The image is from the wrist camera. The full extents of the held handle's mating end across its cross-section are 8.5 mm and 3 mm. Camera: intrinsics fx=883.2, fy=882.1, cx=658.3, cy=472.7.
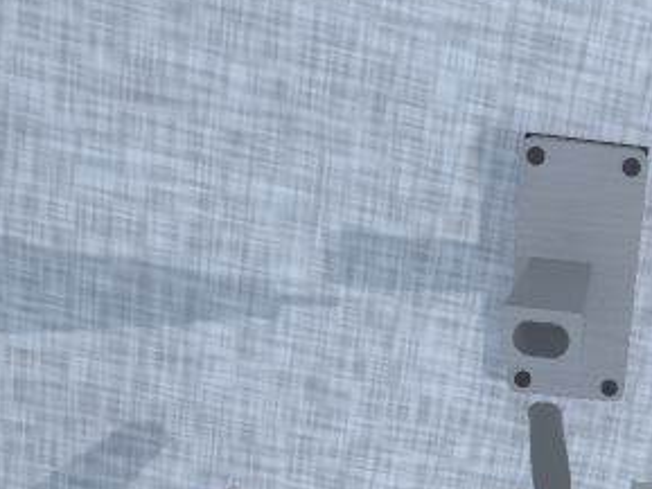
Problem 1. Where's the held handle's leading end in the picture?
[544, 405]

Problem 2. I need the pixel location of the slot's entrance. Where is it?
[541, 339]

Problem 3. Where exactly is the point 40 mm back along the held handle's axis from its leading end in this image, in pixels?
[550, 466]

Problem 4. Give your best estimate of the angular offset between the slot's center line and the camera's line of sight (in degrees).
16°

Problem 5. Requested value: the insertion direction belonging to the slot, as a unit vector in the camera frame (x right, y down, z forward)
[-0.04, -0.40, 0.92]

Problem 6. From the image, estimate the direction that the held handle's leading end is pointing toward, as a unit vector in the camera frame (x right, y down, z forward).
[-0.15, -0.40, 0.90]

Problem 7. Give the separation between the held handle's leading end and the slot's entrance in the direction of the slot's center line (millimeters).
15.2 mm

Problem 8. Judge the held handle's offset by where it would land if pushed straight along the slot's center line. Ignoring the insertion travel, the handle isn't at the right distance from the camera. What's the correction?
Bring it closer to the camera.

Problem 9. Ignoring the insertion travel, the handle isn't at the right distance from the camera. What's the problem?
It's too far from the camera.

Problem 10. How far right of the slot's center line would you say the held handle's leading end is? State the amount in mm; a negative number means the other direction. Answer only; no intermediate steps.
5.6

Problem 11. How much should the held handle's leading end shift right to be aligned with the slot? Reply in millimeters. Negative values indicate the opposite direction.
-5.6

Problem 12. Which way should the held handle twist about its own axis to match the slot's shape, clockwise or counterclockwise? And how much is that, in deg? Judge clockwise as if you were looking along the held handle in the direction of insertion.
counterclockwise, 1°

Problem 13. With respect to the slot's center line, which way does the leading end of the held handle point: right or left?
left
